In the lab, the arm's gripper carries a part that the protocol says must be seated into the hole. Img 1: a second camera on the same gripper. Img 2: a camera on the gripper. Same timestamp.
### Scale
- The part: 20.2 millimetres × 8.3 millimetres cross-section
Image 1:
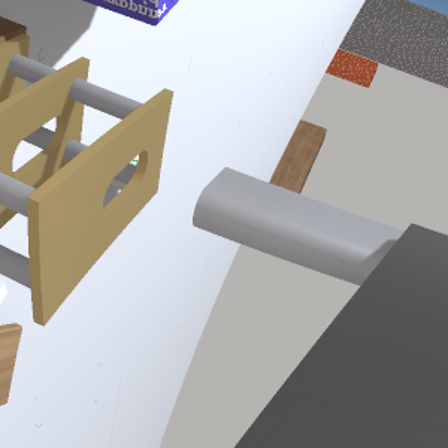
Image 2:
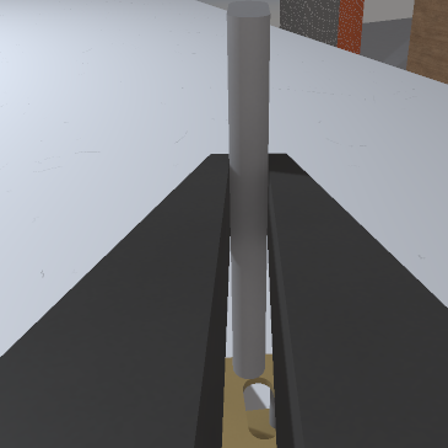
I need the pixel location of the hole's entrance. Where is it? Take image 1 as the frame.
[126, 182]
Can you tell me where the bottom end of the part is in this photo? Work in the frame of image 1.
[210, 195]
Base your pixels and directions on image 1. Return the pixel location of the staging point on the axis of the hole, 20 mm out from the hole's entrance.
[209, 215]
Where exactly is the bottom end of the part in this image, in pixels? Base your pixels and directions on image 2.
[249, 349]
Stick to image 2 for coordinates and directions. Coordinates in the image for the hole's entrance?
[261, 406]
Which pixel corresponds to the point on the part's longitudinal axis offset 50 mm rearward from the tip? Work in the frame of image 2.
[248, 182]
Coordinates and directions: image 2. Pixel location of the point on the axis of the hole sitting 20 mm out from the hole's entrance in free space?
[261, 351]
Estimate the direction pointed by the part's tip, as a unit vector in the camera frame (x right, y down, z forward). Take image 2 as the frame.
[0.01, 0.91, 0.41]
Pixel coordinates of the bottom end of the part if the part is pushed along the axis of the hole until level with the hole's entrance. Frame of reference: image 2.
[249, 400]
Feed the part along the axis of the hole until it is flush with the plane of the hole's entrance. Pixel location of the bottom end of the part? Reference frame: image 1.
[132, 164]
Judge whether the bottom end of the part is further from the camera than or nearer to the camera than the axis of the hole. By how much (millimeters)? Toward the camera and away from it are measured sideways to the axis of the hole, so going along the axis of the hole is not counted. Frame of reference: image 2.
Further, 1.9 mm
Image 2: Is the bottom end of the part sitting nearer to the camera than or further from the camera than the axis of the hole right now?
Further
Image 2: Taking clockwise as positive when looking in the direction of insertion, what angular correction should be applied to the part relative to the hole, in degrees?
-7°
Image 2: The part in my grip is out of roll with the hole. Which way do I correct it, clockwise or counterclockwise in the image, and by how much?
Counterclockwise, by 7°.
